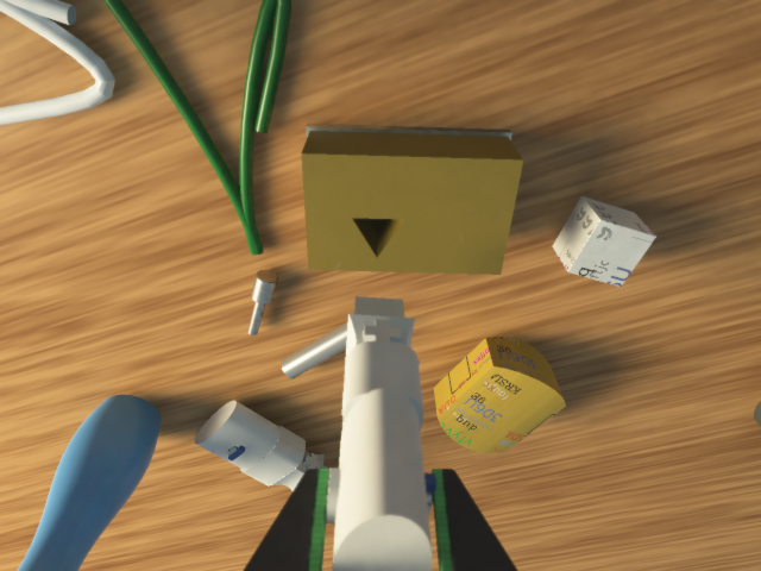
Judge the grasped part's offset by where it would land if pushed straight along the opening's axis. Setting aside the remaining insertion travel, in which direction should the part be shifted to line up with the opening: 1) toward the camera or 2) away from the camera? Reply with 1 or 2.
1

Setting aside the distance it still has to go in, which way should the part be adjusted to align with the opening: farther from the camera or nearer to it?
Nearer

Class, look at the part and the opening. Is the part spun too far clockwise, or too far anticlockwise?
clockwise
